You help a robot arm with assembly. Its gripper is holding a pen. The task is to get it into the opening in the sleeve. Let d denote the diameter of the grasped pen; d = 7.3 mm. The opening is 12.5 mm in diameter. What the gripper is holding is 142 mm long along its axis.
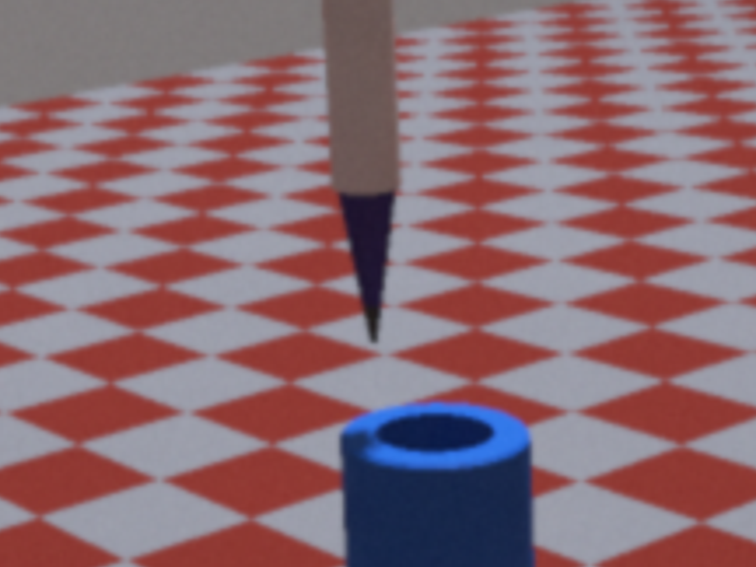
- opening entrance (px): (434, 432)
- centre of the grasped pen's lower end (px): (373, 342)
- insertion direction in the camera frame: [0.06, 0.99, 0.16]
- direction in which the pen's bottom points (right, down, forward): [0.07, 0.99, 0.16]
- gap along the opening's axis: 9.0 mm
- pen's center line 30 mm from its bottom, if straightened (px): (361, 63)
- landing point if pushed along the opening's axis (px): (377, 424)
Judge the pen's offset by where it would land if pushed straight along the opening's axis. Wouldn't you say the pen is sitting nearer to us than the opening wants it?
No
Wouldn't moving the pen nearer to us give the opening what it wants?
Yes
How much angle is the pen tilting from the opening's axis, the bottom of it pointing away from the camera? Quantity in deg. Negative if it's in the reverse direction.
-0.1
